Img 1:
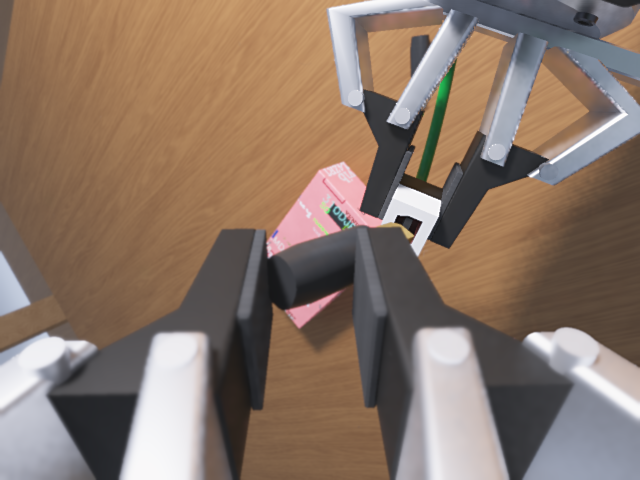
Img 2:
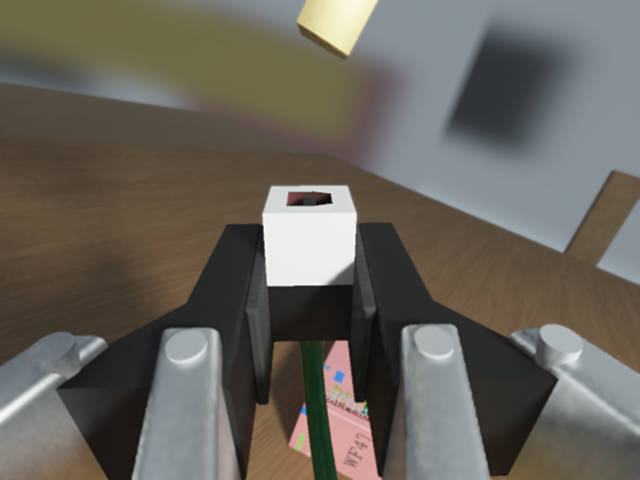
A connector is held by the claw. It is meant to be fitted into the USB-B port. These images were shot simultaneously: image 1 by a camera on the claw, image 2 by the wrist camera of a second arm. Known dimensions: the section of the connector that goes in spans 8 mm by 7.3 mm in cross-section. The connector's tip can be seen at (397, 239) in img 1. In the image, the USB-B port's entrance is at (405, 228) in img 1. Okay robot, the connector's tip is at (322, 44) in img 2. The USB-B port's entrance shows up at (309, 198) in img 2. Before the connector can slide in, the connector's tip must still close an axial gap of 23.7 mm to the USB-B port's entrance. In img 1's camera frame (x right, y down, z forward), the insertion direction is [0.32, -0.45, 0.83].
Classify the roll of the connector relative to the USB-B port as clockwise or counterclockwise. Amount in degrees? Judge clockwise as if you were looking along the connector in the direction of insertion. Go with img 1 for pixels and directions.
3° clockwise
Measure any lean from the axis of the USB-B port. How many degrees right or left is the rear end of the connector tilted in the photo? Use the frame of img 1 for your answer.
29° left.
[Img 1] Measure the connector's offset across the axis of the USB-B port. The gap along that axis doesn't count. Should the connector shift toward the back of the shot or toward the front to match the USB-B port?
Toward the back
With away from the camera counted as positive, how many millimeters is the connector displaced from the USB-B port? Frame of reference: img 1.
-8 mm
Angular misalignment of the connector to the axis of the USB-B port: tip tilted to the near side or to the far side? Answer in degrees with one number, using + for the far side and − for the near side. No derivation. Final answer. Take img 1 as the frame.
+1
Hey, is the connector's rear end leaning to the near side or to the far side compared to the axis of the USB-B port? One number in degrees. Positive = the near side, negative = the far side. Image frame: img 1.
+1
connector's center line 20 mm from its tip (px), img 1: (341, 259)
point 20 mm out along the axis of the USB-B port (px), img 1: (394, 259)
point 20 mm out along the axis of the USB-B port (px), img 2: (308, 74)
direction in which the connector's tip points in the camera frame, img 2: [-0.49, 0.82, 0.31]
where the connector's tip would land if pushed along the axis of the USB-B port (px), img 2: (321, 214)
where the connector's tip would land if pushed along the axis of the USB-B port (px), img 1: (409, 203)
